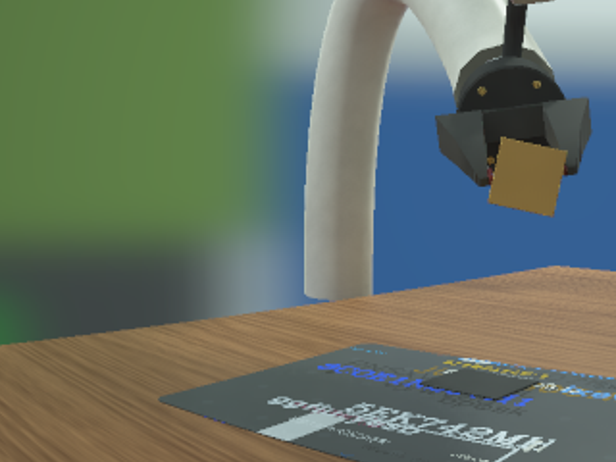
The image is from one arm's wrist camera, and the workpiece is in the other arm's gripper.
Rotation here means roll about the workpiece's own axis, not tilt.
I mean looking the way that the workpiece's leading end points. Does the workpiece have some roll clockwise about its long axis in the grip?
No

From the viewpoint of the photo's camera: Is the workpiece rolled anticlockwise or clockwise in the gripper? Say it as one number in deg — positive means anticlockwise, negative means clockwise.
-20

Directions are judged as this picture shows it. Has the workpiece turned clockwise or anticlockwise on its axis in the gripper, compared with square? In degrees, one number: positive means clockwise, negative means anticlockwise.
20
